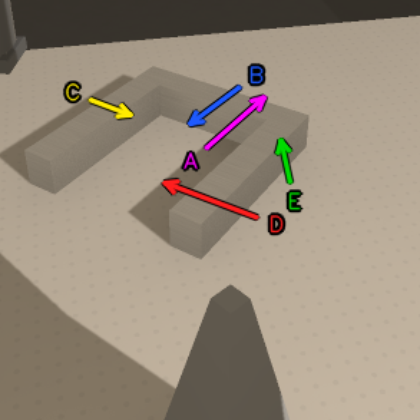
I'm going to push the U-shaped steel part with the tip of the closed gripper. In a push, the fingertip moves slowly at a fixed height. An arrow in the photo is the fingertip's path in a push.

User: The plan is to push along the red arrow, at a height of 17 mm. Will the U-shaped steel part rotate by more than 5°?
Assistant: Yes
